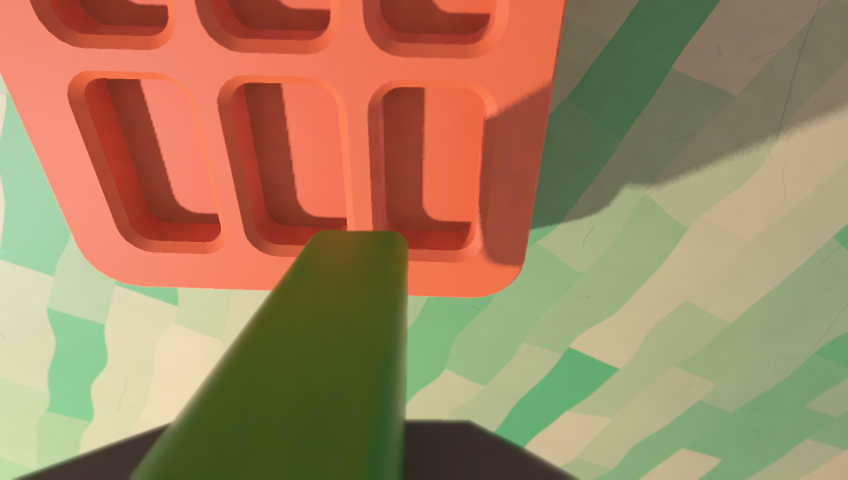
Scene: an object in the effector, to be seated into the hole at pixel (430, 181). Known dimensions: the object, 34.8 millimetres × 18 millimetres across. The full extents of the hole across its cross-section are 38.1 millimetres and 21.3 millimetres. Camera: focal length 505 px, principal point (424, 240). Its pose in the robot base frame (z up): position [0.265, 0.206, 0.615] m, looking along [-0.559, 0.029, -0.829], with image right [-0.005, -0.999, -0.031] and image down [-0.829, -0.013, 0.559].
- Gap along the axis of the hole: 24.9 mm
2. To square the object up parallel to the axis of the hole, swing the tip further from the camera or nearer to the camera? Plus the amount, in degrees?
Nearer, 19°
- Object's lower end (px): (359, 320)
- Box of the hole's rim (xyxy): [376, 89, 489, 256]
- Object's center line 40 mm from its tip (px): (322, 470)
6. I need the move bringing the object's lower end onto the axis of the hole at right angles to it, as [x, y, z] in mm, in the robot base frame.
[16.5, -12.7, 0.0]
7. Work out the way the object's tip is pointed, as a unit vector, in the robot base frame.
[-0.32, 0.05, -0.95]
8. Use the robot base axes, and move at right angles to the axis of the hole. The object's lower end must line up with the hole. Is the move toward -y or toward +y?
-y
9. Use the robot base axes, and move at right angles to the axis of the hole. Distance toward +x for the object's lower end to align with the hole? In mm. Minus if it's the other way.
16.5
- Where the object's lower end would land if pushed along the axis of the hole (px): (374, 244)
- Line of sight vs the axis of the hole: 27°
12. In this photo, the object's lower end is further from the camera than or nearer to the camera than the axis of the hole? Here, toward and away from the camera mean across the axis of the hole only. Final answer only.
Further
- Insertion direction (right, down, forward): [0.03, -0.56, 0.83]
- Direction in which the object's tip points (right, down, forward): [-0.02, -0.27, 0.96]
